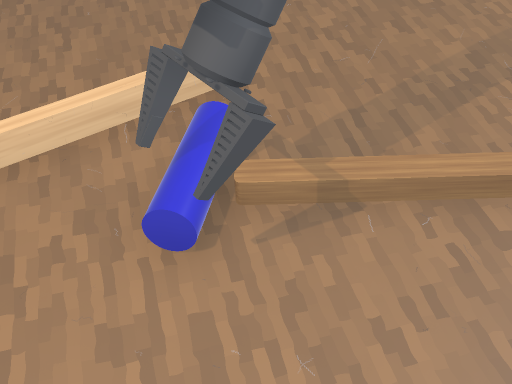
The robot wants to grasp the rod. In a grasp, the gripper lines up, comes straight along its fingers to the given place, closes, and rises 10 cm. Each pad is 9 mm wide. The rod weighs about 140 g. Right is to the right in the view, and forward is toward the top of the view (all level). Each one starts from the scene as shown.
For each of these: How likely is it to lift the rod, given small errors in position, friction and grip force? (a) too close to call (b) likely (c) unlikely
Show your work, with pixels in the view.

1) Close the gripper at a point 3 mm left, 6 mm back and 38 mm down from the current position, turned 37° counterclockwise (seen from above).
Open fingertips: (127, 211) and (216, 227)
Their height above the table: 24 mm
Way in: clear.
The fingers overlap it by 21 mm from their tips.
Width at the pads: 37 mm
Once gripped, the pads press on it about 5° from head-on.
Weight: about 140 g
Center of mass: (195, 170)
The pads can hold that.
Answer: b

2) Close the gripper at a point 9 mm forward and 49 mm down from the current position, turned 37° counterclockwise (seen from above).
Open fingertips: (136, 209) and (222, 224)
Their height above the table: 13 mm
Way in: clear.
The fingers overlap it by 35 mm from their tips.
Width at the pads: 38 mm
Once gripped, the pads press on it head-on.
Weight: about 140 g
Center of mass: (195, 170)
The pads can hold that.
Answer: b
